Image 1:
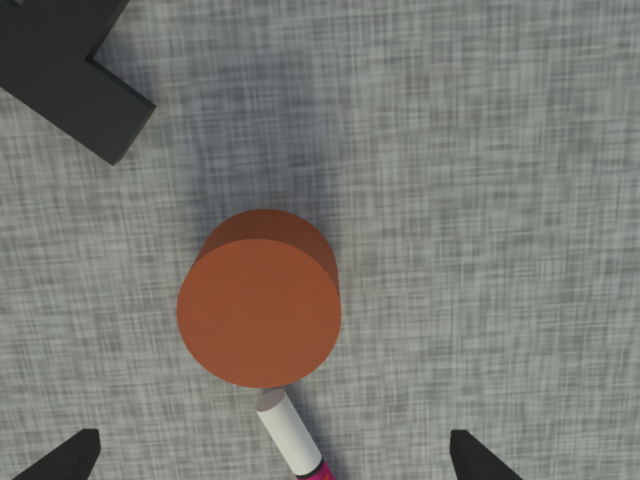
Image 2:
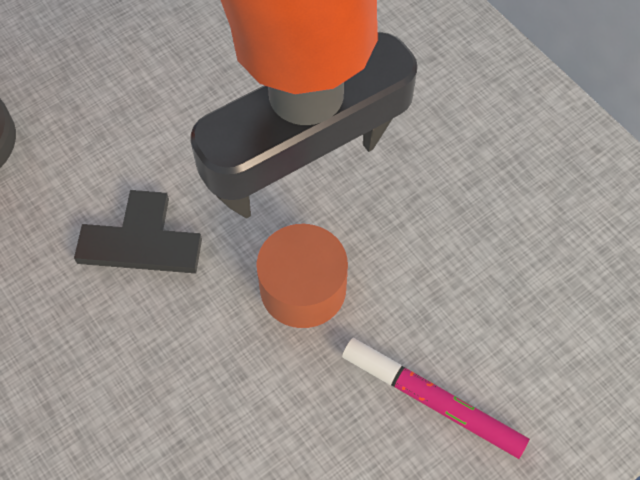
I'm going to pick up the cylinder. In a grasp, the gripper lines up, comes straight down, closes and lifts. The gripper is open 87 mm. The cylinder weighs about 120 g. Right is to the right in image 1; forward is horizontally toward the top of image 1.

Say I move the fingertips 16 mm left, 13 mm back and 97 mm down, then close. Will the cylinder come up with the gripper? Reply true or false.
true
